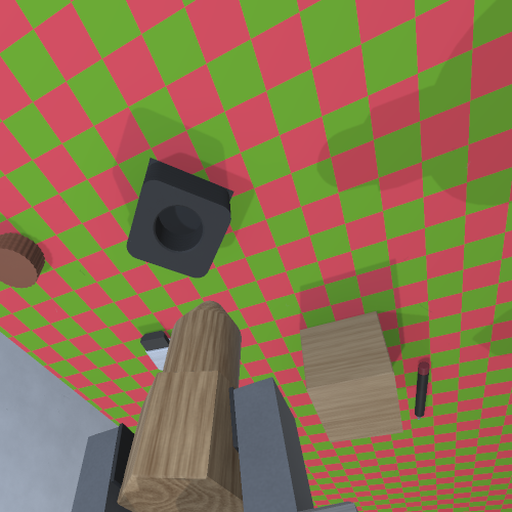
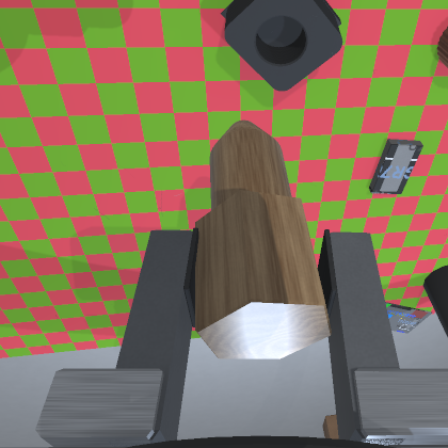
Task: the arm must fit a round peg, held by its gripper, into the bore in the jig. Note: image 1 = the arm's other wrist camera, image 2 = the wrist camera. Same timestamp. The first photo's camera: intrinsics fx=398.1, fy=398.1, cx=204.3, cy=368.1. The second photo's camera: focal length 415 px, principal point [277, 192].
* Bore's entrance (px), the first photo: [178, 230]
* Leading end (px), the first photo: [210, 311]
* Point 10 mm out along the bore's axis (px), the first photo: [177, 239]
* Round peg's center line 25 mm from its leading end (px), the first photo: [203, 356]
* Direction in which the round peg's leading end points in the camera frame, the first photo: [0.10, -0.73, 0.68]
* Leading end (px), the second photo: [243, 131]
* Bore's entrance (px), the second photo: [280, 41]
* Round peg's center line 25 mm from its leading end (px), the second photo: [248, 178]
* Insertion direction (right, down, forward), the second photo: [-0.04, -0.72, 0.70]
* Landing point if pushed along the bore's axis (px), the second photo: [245, 36]
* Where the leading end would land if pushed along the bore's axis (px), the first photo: [210, 220]
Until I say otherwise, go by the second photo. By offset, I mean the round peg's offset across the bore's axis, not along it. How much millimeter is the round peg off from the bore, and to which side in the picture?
17.9 mm to the left
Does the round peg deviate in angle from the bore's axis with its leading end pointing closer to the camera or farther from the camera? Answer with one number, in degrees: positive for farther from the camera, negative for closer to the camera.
-1
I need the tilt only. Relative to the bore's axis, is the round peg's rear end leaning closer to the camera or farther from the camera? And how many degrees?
1 degree farther
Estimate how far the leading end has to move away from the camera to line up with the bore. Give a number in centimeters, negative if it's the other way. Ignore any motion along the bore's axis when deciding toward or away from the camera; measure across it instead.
0.34
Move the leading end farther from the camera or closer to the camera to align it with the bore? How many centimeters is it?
0.34 cm farther
